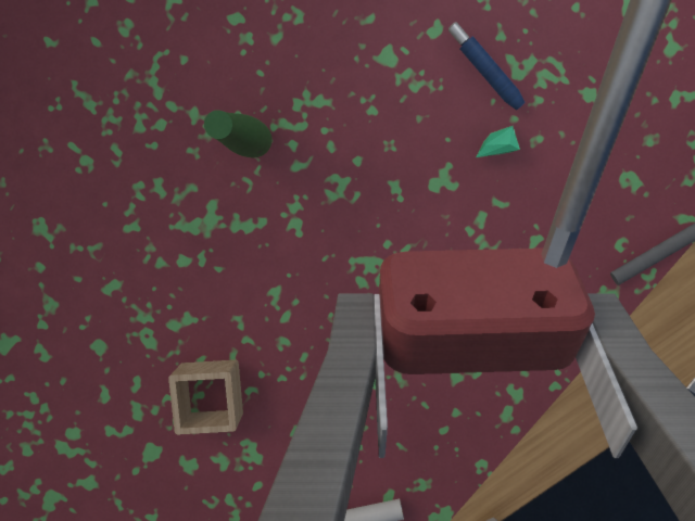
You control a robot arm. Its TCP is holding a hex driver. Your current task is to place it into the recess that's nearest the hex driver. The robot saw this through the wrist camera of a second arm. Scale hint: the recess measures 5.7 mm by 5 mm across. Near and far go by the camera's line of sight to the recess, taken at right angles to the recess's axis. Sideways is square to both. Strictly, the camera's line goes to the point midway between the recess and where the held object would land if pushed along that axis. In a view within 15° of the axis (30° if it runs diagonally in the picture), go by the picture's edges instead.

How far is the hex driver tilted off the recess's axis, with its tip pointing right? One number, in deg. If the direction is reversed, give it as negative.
0

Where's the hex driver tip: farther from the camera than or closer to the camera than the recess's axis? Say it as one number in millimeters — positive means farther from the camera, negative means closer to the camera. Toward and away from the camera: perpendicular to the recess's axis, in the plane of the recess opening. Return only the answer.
0.5

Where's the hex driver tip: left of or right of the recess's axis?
Left

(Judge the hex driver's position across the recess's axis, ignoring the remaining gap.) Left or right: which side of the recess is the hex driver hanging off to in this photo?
left

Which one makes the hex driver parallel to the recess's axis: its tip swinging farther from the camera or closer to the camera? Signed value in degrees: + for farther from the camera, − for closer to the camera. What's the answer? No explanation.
1

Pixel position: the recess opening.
[544, 299]

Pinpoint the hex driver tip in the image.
[553, 259]

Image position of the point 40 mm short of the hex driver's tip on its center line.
[622, 76]

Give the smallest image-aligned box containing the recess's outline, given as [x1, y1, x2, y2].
[532, 290, 557, 308]

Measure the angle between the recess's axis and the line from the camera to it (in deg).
44 degrees

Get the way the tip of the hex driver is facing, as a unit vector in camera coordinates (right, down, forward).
[-0.01, 0.72, 0.70]

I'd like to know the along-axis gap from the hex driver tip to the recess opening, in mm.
11.2 mm

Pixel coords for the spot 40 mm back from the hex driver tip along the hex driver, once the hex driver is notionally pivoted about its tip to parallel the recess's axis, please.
[620, 78]

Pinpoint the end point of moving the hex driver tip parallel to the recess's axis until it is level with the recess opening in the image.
[540, 295]
